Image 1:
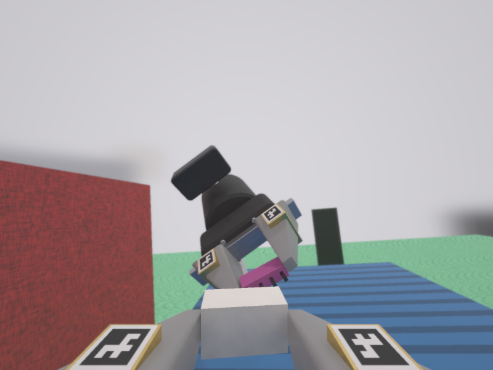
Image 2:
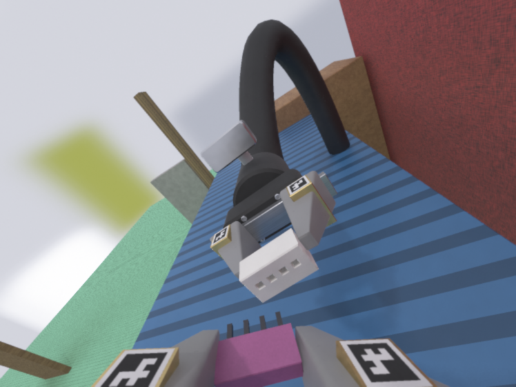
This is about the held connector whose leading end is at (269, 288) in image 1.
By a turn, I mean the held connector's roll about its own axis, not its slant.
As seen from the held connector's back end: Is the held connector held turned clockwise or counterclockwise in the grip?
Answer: counterclockwise
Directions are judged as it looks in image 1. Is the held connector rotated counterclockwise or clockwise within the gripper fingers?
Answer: clockwise
